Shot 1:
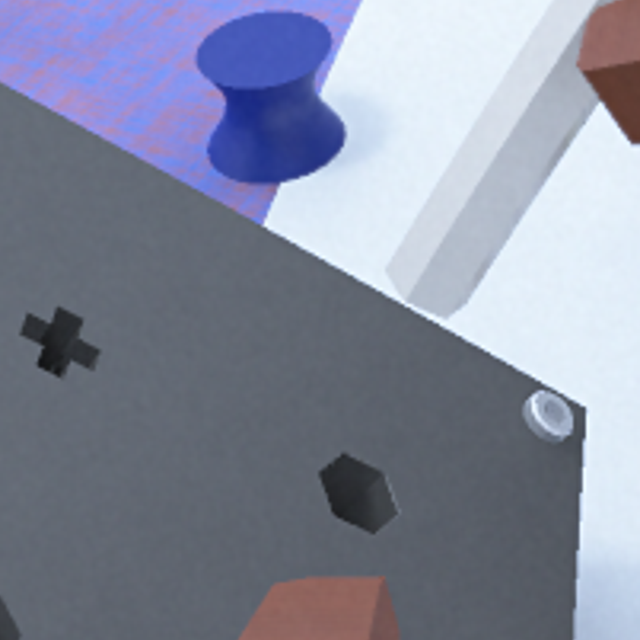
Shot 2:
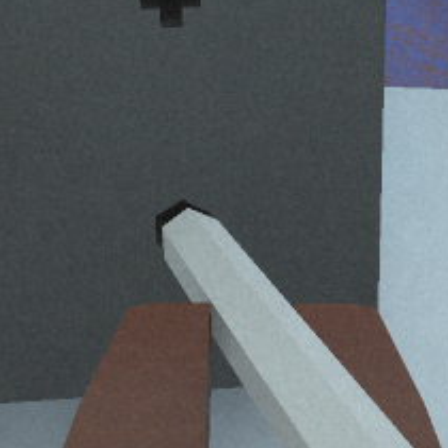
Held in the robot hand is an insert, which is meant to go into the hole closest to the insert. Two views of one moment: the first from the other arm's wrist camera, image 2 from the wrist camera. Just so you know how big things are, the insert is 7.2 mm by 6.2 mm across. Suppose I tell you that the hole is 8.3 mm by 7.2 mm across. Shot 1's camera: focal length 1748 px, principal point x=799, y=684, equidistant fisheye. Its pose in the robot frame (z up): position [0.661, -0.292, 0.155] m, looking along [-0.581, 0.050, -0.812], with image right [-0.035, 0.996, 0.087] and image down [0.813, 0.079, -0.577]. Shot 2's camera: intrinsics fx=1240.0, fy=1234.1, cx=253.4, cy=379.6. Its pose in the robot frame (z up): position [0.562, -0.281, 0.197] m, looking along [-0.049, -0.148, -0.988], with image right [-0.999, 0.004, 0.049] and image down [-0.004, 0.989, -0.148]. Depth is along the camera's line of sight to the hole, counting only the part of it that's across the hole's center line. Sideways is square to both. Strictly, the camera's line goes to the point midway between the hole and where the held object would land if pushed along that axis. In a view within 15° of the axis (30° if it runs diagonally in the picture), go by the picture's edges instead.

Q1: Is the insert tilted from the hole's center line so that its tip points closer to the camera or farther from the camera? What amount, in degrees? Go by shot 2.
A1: 7° farther
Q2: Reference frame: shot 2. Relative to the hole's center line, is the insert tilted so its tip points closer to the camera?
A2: No
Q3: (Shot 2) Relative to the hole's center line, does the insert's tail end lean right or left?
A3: Right
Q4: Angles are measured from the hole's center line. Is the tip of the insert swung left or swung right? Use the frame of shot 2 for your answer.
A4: It's swung left.
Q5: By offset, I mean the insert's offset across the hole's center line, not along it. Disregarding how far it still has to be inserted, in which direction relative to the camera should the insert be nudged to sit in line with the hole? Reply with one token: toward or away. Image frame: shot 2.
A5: away
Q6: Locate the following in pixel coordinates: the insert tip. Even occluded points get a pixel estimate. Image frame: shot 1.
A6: x=425, y=287
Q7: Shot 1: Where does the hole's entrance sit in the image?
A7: x=359, y=492
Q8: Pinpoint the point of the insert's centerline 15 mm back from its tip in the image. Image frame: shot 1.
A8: x=520, y=138
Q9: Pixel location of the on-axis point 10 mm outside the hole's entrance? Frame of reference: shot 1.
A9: x=422, y=431
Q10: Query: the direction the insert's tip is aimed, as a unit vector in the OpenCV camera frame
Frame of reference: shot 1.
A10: [-0.56, 0.61, 0.56]
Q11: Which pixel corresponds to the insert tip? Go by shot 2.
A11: x=191, y=239
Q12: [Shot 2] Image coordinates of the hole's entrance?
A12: x=184, y=230
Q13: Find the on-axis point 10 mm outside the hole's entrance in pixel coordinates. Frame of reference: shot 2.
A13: x=187, y=262
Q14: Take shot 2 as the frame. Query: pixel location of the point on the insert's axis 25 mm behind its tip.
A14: x=242, y=308
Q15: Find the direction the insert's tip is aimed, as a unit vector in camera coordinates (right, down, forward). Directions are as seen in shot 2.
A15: [-0.23, -0.36, 0.91]
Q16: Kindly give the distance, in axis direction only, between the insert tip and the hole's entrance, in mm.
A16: 23.2
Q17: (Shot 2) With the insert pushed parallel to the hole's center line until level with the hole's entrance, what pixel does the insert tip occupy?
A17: x=183, y=167
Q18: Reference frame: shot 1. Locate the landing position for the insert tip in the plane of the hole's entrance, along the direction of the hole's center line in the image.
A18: x=276, y=447
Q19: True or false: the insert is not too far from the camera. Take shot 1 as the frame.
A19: True
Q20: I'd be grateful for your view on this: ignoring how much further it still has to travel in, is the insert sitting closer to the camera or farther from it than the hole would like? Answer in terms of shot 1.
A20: closer
